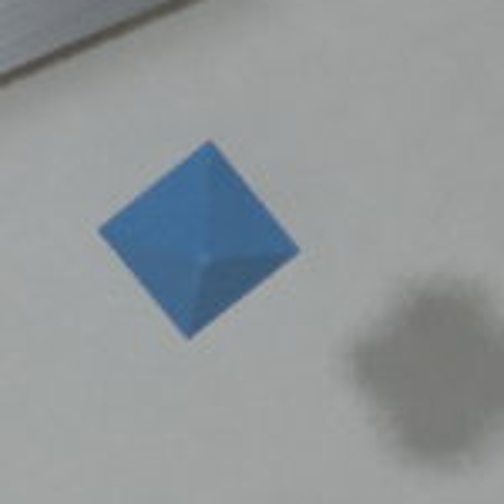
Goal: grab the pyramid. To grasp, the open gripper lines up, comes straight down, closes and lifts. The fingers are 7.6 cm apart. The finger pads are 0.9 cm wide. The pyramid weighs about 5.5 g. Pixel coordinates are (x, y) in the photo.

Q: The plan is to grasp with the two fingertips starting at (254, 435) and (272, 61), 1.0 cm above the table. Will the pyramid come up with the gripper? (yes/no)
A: no
